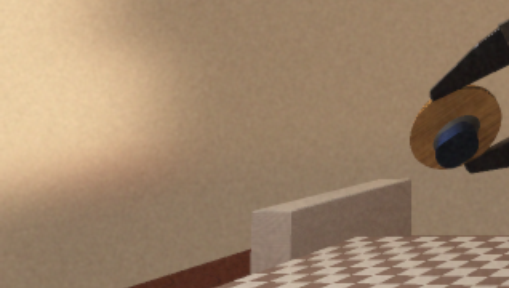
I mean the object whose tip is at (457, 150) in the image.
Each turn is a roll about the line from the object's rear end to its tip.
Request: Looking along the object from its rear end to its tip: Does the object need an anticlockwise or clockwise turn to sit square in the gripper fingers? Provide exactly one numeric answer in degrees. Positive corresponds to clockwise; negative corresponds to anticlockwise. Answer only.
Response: -8
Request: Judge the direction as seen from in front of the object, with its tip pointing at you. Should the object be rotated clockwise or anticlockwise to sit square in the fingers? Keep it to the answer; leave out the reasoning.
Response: clockwise
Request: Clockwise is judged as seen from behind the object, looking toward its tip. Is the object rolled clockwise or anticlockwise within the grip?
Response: clockwise
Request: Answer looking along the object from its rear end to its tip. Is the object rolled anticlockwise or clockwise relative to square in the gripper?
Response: clockwise
